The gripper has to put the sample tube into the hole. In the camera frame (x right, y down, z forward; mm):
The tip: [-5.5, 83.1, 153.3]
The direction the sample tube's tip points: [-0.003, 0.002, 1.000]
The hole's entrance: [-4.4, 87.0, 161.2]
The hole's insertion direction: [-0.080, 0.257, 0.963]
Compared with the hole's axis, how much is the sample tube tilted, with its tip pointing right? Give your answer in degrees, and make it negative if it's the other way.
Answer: 4
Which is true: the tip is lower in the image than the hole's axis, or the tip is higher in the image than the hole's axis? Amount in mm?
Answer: higher, 1.8 mm
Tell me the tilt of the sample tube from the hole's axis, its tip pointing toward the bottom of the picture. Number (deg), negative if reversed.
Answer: -15
